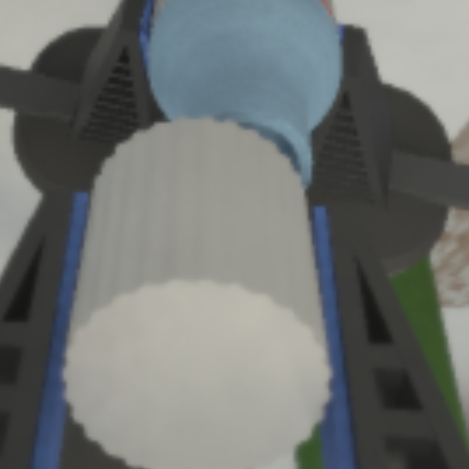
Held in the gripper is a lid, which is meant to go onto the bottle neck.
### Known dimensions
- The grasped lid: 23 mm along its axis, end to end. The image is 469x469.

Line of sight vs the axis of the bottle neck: 39 degrees
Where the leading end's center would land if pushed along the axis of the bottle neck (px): (201, 143)

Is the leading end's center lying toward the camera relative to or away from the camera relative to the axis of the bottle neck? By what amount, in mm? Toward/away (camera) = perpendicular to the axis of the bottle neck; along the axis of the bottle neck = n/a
Toward, 3.3 mm

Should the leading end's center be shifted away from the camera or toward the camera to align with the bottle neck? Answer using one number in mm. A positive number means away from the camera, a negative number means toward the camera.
+3.3
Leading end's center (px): (198, 207)
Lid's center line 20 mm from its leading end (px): (196, 359)

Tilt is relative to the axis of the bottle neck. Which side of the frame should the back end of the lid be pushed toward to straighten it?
Left

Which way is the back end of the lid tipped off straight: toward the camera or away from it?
The back end is tipped toward the camera.
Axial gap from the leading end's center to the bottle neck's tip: 10.8 mm
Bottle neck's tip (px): (245, 167)

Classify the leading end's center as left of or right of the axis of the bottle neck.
Left
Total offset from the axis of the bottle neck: 6.1 mm
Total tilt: 3 degrees
